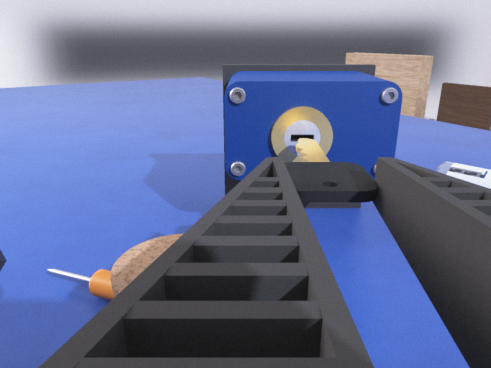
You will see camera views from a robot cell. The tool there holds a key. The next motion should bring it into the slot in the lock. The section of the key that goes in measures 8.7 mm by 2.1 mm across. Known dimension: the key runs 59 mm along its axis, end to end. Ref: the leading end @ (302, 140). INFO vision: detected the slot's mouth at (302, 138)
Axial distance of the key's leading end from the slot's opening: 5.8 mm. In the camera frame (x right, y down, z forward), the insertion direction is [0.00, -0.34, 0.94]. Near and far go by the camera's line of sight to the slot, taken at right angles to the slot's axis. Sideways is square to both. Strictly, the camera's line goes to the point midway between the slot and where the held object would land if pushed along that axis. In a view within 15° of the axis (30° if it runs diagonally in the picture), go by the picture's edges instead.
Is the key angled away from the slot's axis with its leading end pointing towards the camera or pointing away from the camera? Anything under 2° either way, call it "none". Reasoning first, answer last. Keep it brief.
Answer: If it were straight, the key would be seen about 16° from end-on
It's seen about 16° from end-on
Its tail end leans 16 - 16 = 0°
=> none
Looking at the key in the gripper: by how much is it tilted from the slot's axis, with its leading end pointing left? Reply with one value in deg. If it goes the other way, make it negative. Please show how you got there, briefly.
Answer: Leading end at (302, 140)
50 mm back along its center line: (326, 184)
If it were straight, that would be at (326, 184)
The difference has a component of 0.0 px right
At about 3.68 px/mm, that's 0.0 / 3.68 = 0.0 mm
Its tail end leans asin(0.0 / 50) = 0° that way
=> 0
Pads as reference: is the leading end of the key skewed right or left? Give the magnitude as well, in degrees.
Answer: 0°
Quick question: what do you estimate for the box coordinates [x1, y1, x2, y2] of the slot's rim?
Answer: [290, 134, 314, 141]
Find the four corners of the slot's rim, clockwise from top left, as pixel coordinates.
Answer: (290, 134), (314, 134), (313, 141), (290, 141)
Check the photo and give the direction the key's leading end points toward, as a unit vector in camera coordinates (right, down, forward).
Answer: [0.00, -0.34, 0.94]
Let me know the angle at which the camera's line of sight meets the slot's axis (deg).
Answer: 16°
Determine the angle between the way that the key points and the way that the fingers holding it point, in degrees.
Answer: 1°
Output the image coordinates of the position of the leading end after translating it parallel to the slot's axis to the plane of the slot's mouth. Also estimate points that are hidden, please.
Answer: (300, 137)
